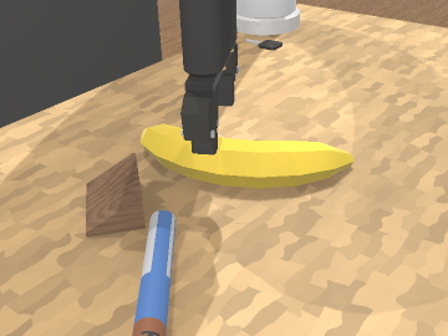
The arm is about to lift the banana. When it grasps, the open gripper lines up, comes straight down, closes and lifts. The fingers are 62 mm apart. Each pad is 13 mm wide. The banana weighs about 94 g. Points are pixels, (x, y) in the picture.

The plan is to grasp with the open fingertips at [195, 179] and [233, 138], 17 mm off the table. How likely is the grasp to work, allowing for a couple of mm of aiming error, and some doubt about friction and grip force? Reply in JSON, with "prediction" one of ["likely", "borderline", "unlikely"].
{"prediction": "borderline"}
